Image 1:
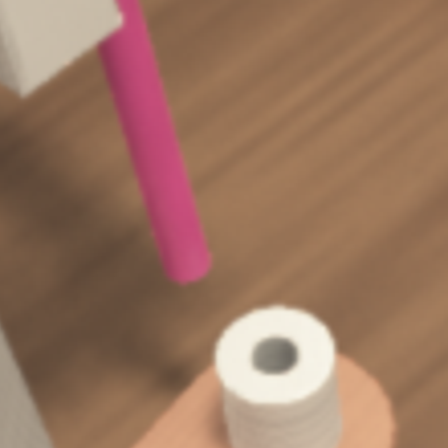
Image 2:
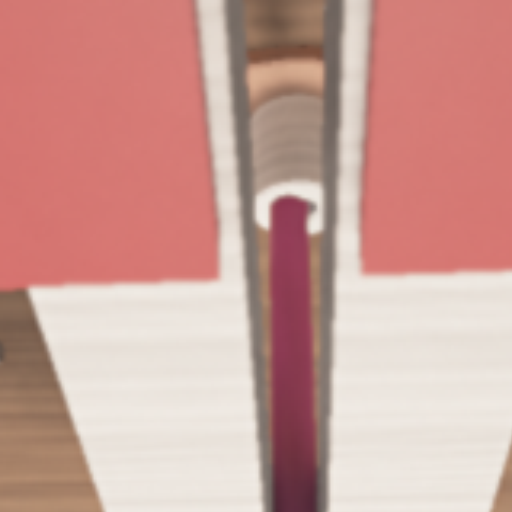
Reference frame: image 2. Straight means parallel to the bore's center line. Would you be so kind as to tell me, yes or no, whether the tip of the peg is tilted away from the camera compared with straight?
Yes
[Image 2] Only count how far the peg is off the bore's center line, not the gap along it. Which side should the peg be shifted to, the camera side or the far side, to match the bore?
The far side, 11.5 mm.
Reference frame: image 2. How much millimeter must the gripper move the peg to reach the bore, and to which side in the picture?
1.2 mm to the right
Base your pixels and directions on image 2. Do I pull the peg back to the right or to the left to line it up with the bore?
right
